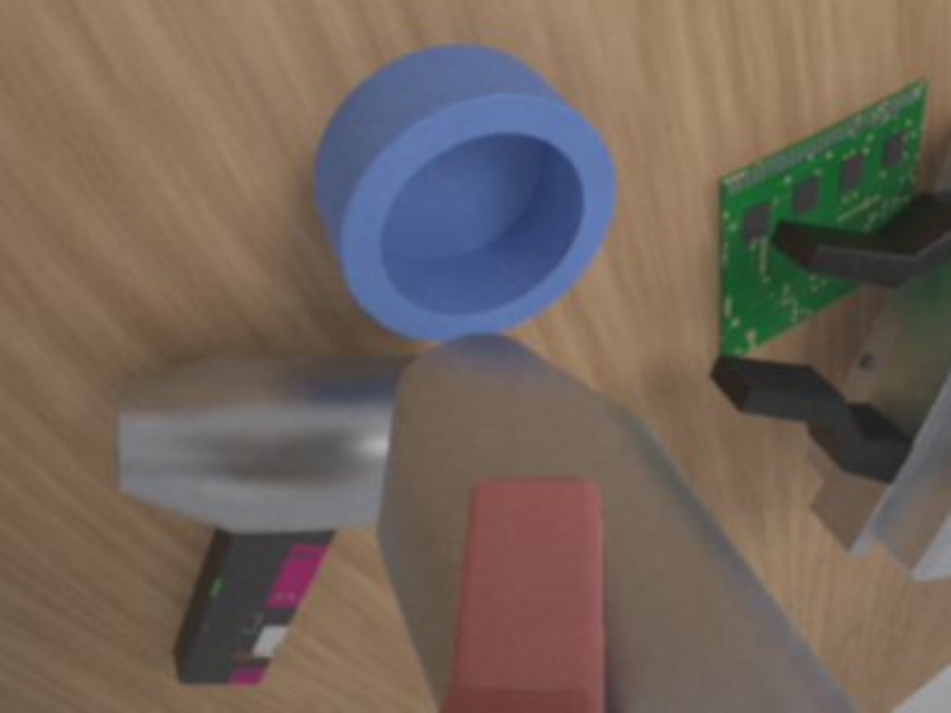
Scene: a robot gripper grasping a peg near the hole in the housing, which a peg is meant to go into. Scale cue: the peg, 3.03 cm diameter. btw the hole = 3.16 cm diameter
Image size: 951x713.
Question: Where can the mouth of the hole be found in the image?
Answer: (486, 230)

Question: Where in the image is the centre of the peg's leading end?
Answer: (466, 386)

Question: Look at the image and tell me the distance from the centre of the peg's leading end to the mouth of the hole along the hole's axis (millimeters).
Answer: 26.5

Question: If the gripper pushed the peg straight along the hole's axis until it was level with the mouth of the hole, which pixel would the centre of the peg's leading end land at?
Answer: (397, 257)

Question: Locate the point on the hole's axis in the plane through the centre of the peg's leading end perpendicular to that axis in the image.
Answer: (570, 348)

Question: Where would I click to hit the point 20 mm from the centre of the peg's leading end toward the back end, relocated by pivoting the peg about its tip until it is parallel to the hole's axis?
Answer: (540, 515)
